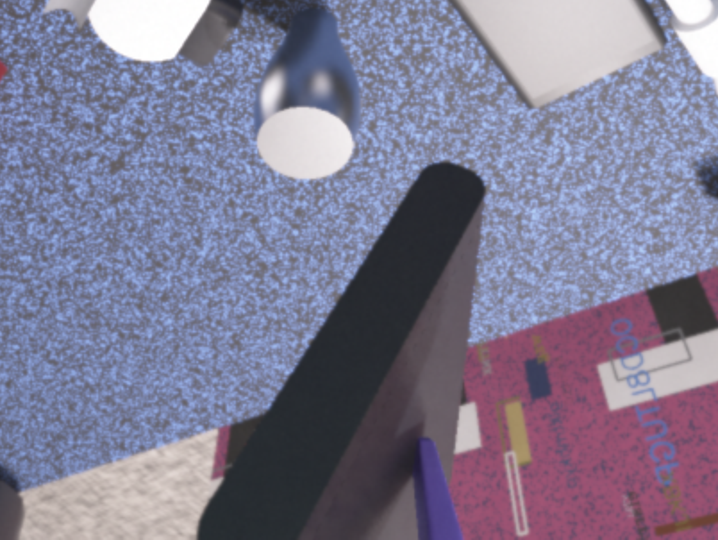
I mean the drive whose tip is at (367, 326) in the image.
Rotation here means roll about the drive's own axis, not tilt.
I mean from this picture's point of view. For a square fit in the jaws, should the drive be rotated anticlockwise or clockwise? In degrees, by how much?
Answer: Anticlockwise, 31°

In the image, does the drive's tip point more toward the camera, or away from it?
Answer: Toward

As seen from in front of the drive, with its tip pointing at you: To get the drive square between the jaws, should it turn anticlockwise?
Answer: Yes

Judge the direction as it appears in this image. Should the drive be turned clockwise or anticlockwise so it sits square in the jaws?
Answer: Anticlockwise

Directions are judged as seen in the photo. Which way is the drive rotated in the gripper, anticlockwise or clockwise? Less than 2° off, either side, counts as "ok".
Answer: Clockwise
